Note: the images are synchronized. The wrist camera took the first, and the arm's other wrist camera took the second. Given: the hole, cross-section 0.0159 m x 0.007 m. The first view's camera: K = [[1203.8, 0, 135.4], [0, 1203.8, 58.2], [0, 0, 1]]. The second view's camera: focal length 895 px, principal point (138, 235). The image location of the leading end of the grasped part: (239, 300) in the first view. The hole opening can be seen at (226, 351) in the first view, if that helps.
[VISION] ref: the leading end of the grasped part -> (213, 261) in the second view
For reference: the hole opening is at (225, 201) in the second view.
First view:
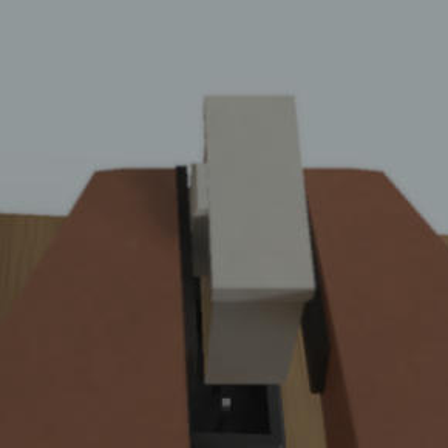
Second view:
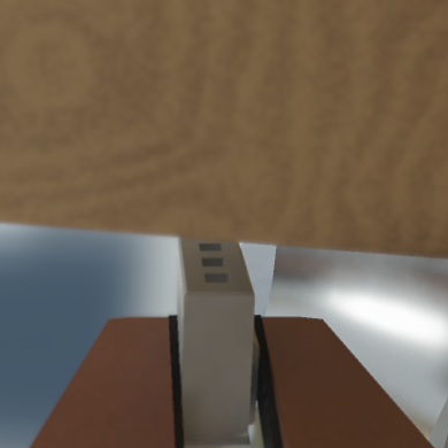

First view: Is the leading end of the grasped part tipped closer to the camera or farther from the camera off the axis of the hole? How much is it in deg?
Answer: Farther, 6 deg

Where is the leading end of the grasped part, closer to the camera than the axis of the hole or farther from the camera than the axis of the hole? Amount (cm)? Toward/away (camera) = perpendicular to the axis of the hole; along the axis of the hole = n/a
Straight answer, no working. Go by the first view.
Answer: Farther, 0.09 cm

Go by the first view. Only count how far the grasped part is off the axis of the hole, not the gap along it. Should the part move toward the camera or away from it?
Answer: toward

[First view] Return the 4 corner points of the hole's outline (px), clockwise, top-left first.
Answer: (185, 275), (257, 278), (271, 434), (190, 431)

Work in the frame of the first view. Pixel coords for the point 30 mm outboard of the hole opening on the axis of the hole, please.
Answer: (283, 138)

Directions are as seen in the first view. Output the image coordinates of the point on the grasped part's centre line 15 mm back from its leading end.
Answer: (253, 208)

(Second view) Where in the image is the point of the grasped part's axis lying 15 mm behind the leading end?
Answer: (209, 390)

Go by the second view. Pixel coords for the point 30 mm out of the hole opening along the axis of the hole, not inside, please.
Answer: (191, 447)

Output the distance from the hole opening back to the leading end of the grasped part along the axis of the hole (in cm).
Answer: 0.71 cm

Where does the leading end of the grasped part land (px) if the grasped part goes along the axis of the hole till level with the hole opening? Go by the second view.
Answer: (221, 197)

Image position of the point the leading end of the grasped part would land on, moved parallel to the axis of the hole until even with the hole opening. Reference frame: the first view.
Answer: (228, 342)

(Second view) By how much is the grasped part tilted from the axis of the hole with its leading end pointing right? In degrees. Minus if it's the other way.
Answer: -6

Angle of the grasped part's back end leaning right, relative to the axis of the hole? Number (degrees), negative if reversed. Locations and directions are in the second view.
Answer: 6
